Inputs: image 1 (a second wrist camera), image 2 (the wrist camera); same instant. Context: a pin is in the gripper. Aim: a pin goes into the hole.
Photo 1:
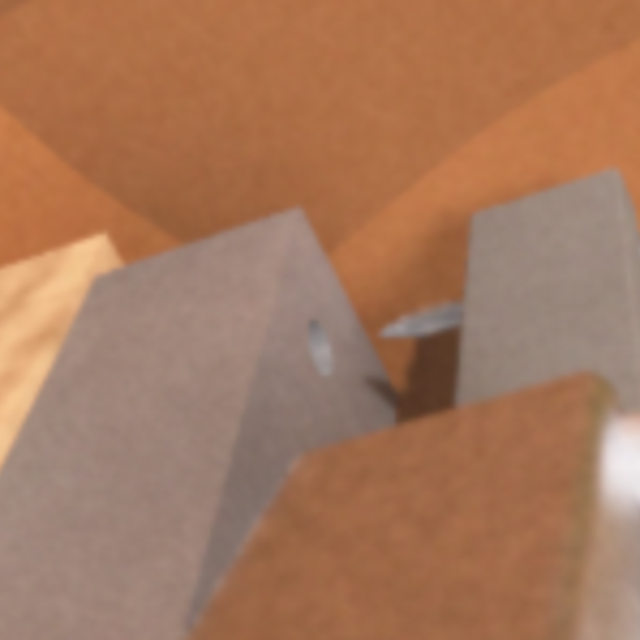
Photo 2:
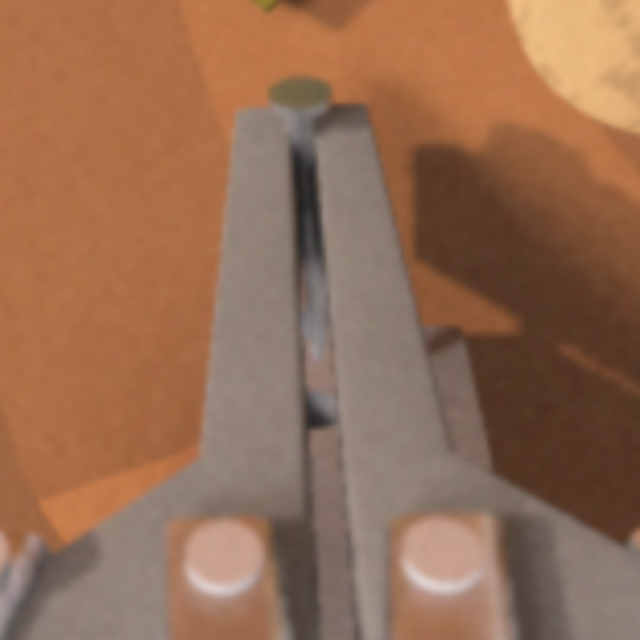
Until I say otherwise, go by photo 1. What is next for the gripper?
It's lined up and straight, so guide it straight in.

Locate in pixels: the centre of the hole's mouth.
(320, 348)

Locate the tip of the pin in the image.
(380, 334)

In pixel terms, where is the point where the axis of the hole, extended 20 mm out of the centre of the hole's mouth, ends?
(513, 287)

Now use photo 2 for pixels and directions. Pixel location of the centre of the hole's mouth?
(316, 409)

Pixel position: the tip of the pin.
(318, 361)

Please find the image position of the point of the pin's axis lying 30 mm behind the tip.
(300, 102)

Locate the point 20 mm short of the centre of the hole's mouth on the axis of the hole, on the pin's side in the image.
(304, 247)

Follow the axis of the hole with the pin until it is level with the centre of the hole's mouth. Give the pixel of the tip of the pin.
(322, 408)

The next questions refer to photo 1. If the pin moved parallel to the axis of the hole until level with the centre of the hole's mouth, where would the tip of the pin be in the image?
(323, 352)
